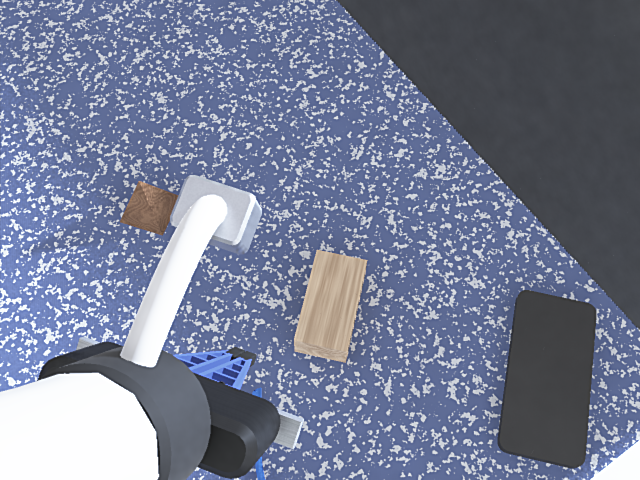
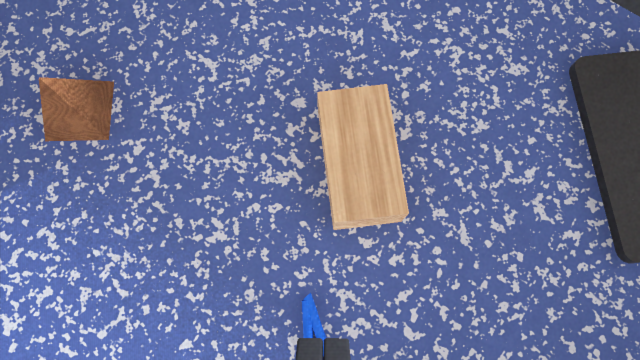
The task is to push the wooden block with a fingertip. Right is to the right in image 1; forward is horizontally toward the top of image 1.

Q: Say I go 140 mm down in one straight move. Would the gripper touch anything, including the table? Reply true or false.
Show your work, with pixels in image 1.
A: Path of the gripper's tip: (244, 355) to (258, 407)
Height above the table: 168 mm to 28 mm
Nothing is in the way.
Answer: false
